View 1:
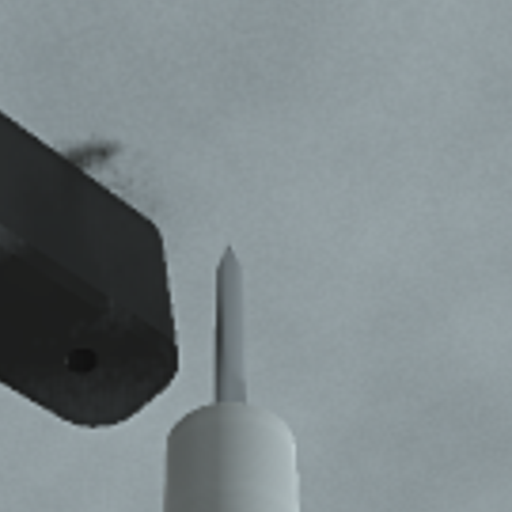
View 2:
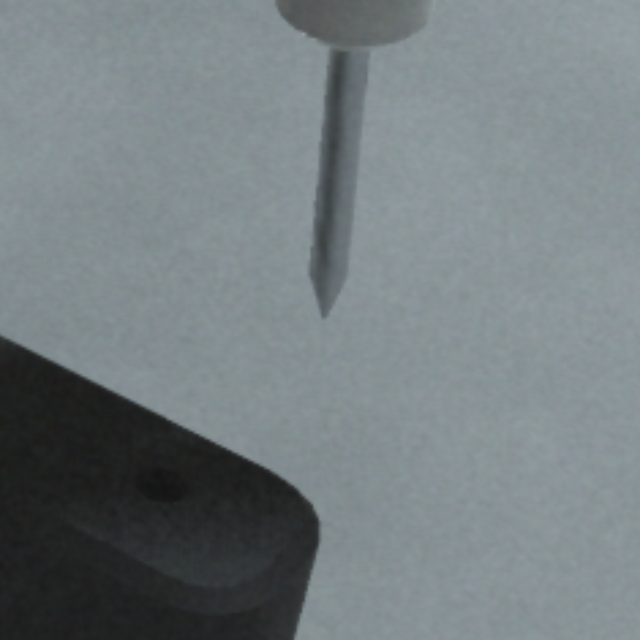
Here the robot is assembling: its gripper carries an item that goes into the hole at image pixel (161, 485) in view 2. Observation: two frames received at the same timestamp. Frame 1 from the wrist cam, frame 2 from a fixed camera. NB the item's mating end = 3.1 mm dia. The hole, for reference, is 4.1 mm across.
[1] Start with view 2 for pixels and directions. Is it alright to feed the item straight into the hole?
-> No. Tilt the item's tail end 6° to the right and 3° away from the viewer, pivoting on its tip. Shift the item 9.3 mm to the left and 22.8 mm toward the viewer. Then slide it straight in.
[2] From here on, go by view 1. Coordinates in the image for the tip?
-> (229, 247)
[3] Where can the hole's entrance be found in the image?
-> (81, 360)
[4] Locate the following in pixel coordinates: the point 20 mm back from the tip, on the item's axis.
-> (230, 366)
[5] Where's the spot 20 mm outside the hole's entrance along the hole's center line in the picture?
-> (86, 483)
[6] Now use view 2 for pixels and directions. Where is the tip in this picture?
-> (324, 317)
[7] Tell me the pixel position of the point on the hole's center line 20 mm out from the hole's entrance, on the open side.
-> (205, 281)
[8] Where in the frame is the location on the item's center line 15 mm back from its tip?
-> (338, 170)
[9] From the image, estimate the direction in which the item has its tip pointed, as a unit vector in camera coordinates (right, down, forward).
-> [0.06, 0.79, 0.62]
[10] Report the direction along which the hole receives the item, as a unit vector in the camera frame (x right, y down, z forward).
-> [-0.06, 0.80, 0.60]
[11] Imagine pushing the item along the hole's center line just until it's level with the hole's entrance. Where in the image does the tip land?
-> (319, 337)
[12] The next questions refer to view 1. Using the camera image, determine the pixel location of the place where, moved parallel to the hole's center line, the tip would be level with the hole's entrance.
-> (227, 236)
